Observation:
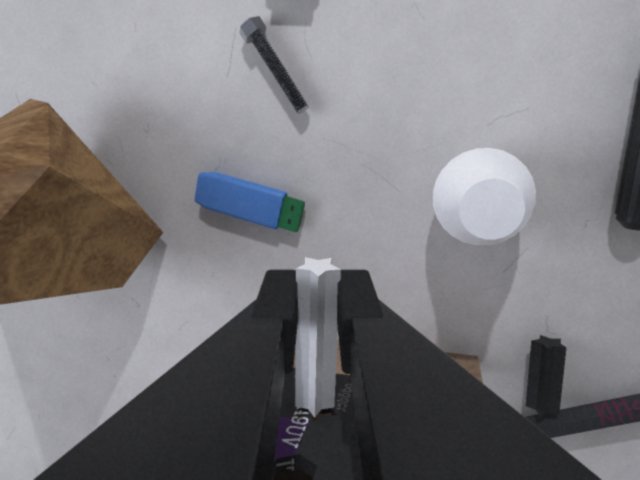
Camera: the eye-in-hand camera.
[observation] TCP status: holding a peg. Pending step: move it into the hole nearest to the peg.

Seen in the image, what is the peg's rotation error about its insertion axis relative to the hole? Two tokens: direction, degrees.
anticlockwise 14
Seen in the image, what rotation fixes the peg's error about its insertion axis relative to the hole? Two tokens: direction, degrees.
clockwise 14
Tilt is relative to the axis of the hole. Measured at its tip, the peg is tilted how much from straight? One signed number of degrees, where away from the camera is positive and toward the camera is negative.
+9°
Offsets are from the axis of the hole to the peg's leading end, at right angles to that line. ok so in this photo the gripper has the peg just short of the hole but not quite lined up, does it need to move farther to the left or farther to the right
farther to the right
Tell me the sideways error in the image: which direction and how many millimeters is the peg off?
Left, 1.2 mm
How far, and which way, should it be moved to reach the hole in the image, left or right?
1.2 mm right
